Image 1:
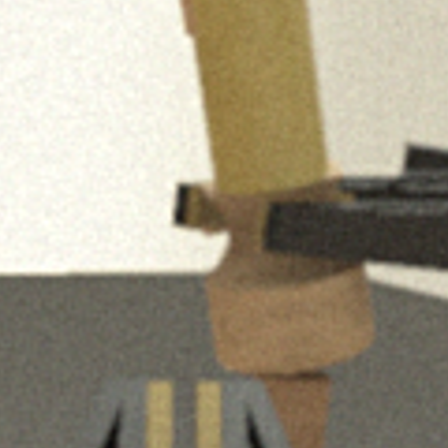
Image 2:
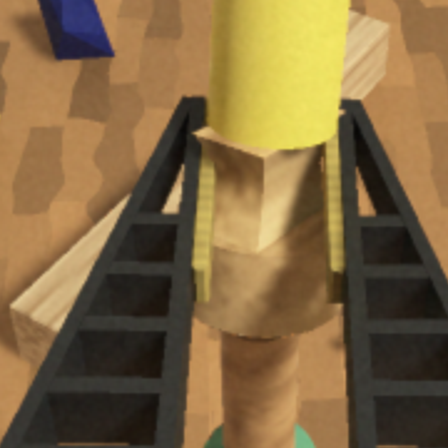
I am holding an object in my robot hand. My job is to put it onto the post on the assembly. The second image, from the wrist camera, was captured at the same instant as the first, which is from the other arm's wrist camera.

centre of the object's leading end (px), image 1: x=296, y=347
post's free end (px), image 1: x=293, y=372
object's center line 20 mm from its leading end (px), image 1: x=276, y=207
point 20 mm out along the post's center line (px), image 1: x=311, y=229
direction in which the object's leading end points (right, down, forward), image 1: [0.15, 0.91, 0.39]
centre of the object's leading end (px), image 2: x=259, y=291
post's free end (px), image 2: x=259, y=310
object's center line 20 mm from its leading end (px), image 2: x=269, y=152
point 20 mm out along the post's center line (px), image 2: x=260, y=201
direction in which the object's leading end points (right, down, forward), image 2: [-0.08, 0.90, 0.44]
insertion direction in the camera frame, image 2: [-0.03, 0.74, 0.67]
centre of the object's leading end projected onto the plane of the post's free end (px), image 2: x=259, y=309
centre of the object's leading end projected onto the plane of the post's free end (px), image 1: x=293, y=372
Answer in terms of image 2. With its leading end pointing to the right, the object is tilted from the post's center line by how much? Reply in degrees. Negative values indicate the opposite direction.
-3
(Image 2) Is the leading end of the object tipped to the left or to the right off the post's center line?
left
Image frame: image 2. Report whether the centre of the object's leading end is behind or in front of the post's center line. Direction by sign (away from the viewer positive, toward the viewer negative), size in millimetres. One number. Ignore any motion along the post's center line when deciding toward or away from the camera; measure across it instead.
0.2
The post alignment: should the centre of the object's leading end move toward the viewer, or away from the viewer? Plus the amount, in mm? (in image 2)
0.2 mm toward
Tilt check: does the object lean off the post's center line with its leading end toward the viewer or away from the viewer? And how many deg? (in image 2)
16° toward
